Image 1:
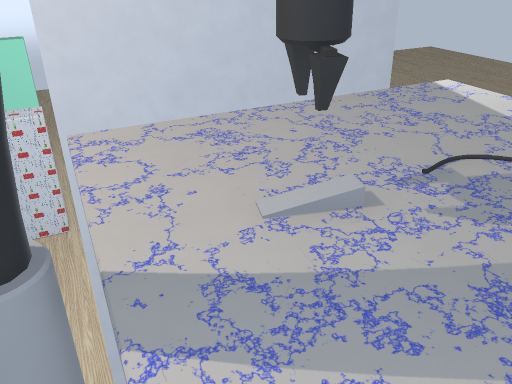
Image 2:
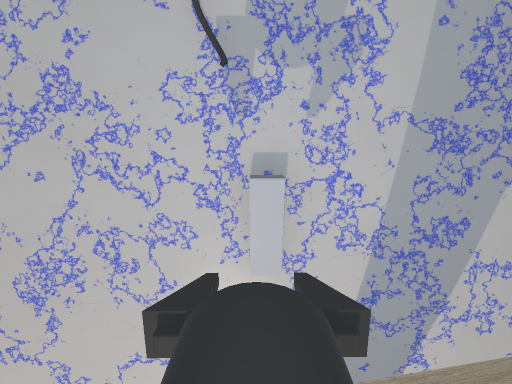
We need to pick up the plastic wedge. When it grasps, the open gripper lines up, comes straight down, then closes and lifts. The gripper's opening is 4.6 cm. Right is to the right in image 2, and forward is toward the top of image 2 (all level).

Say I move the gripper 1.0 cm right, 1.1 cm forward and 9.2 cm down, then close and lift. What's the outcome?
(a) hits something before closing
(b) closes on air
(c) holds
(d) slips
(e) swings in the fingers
c

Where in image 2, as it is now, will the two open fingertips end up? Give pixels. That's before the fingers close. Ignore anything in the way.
[242, 216] and [291, 216]

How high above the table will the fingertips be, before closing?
0.9 cm
